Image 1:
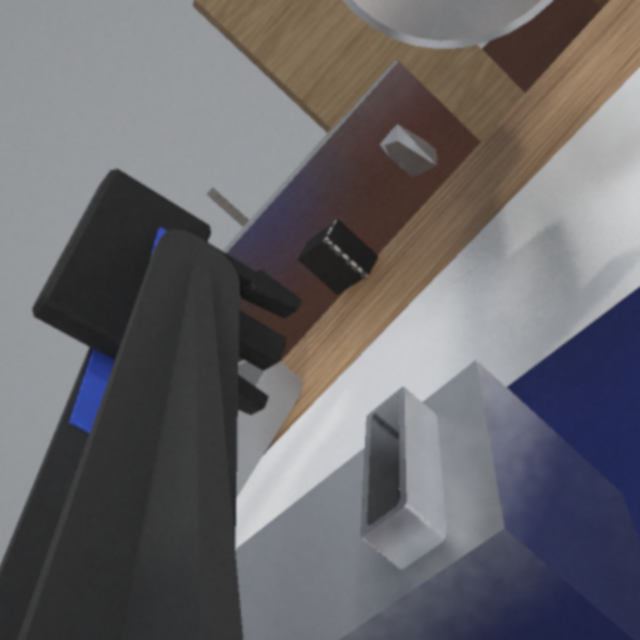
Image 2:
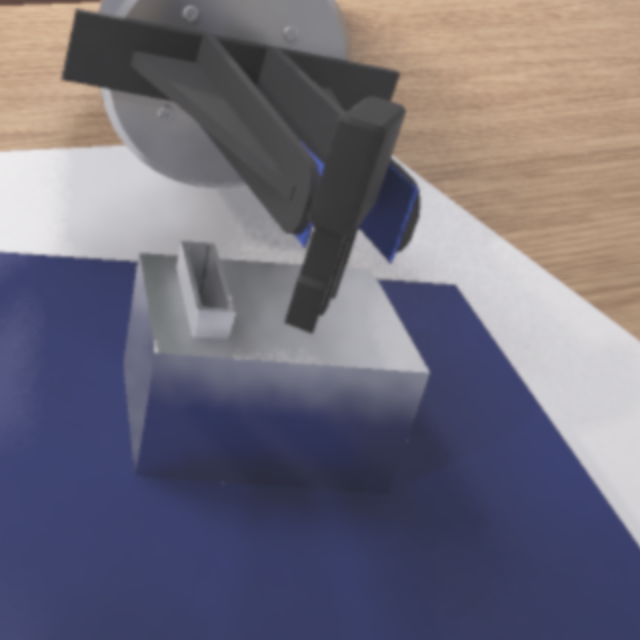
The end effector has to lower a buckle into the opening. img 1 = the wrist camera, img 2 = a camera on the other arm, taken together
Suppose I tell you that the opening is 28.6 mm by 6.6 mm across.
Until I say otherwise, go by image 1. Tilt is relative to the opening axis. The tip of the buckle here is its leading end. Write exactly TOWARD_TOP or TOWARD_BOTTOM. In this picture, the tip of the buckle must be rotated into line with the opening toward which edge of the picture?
TOWARD_BOTTOM

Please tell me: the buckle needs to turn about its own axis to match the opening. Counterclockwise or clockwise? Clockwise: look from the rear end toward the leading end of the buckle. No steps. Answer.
counterclockwise

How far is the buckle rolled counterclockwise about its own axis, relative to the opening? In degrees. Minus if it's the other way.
-29

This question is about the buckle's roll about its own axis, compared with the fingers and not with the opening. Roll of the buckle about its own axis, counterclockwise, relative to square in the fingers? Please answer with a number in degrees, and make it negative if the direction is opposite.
-29

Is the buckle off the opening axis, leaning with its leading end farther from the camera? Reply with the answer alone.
yes

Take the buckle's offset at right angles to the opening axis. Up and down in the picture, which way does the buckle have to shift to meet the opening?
Down

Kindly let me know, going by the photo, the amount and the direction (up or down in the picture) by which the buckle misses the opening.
Up, 1.0 mm

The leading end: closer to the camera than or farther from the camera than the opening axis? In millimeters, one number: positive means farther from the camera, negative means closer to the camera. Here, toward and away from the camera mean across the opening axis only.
35.3

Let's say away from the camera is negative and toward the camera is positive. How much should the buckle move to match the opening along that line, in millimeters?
+35.3 mm
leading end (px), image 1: [276, 355]
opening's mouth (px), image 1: [384, 455]
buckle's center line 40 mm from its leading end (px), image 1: [94, 249]
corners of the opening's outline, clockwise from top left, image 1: [371, 415], [398, 393], [400, 503], [366, 528]
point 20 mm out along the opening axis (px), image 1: [290, 374]
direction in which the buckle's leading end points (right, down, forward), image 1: [0.82, 0.50, 0.28]
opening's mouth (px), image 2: [206, 274]
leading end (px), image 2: [311, 308]
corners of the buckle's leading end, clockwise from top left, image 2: [310, 285], [336, 295], [312, 334], [283, 322]
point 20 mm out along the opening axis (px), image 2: [219, 205]
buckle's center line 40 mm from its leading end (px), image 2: [369, 131]
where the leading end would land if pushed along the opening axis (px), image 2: [298, 360]
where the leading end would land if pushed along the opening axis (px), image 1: [329, 400]

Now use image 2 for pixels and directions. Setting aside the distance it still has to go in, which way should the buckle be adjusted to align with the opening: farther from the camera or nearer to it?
Farther

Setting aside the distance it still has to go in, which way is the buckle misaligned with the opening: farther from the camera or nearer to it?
Nearer
